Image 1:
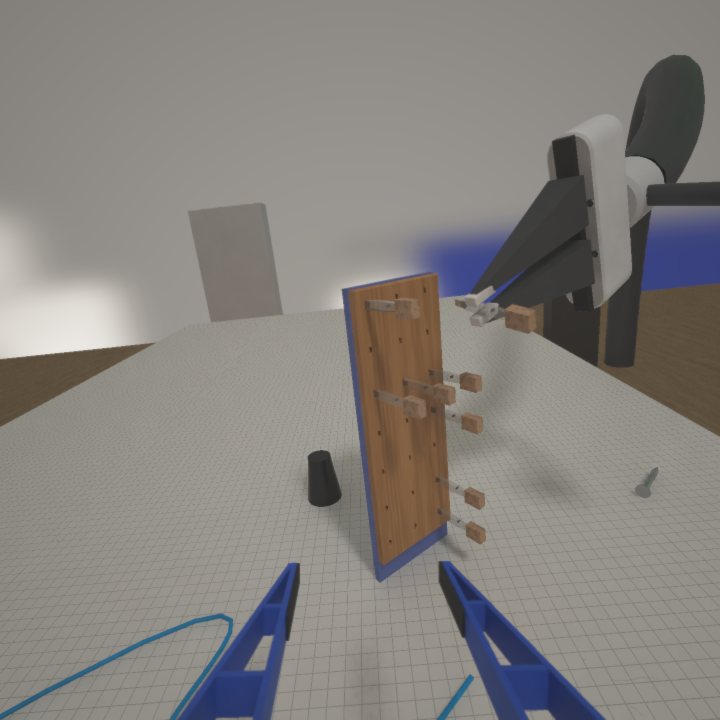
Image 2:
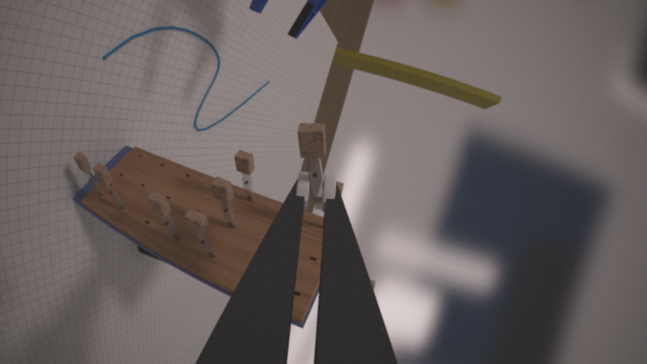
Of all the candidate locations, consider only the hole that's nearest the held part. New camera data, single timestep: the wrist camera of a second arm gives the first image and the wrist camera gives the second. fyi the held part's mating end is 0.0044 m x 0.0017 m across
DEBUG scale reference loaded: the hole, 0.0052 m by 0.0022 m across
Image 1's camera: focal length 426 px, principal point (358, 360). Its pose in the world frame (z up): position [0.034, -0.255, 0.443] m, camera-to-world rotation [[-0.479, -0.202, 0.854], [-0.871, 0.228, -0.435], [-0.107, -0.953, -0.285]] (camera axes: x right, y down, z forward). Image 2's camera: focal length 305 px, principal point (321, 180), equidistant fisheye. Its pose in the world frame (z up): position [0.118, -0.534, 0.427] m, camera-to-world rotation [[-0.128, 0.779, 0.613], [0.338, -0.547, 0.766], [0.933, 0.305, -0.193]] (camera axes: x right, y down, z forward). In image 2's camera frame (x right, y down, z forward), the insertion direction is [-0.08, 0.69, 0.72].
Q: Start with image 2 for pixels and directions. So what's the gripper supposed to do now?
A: Tilt the held part's back end 8 degrees right and 3 degrees closer to the camera, pivoting on its tip. Turn it 15 degrees clockwise, as seen from its back end. Move the held part 1 mm closer to the camera. Then slide it straight in.
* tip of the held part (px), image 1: (455, 301)
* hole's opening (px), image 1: (397, 297)
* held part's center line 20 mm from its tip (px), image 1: (483, 309)
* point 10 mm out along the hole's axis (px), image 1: (407, 297)
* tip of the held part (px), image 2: (318, 208)
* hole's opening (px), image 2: (312, 258)
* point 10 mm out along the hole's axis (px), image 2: (313, 251)
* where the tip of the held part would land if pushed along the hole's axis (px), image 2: (313, 257)
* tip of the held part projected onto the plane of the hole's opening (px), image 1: (395, 297)
